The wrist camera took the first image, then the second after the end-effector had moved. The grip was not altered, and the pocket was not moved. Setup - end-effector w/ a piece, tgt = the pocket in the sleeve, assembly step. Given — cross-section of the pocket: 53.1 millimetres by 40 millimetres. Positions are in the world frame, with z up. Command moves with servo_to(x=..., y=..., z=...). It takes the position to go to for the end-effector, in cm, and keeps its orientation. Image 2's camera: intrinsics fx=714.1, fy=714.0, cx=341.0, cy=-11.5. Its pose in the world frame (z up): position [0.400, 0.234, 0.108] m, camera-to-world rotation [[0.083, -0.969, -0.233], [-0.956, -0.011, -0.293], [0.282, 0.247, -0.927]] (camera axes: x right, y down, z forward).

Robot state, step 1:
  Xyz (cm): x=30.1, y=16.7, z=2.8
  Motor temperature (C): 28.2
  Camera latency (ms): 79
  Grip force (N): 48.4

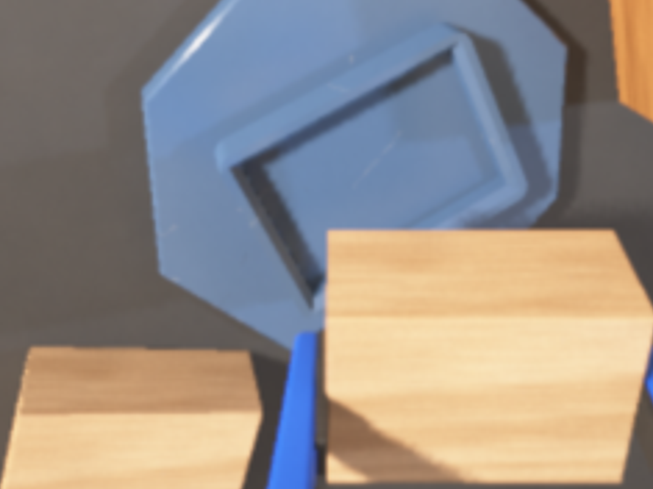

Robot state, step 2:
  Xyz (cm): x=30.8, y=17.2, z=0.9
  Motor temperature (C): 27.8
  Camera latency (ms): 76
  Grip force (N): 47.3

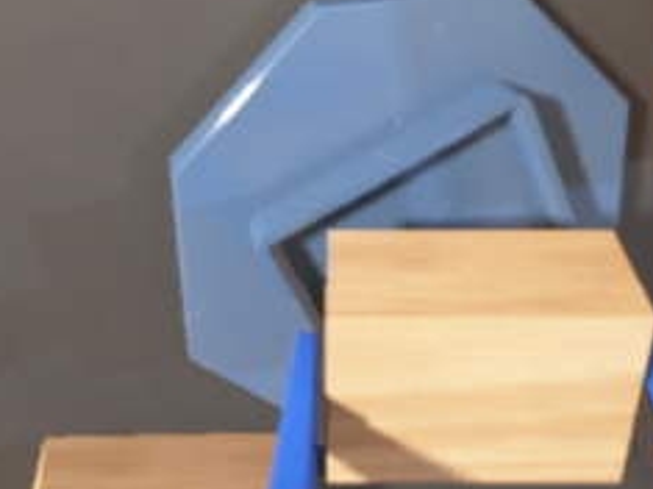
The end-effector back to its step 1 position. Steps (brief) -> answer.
Now at x=30.8, y=17.2, z=0.9
Move by x=-0.7, y=-0.5, z=1.9
x: 30.8 - 0.7 = 30.1
y: 17.2 - 0.5 = 16.7
z: 0.9 + 1.9 = 2.8
Final answer: servo_to(x=30.1, y=16.7, z=2.8)
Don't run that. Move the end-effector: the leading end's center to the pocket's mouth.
servo_to(x=31.2, y=17.3, z=-0.2)
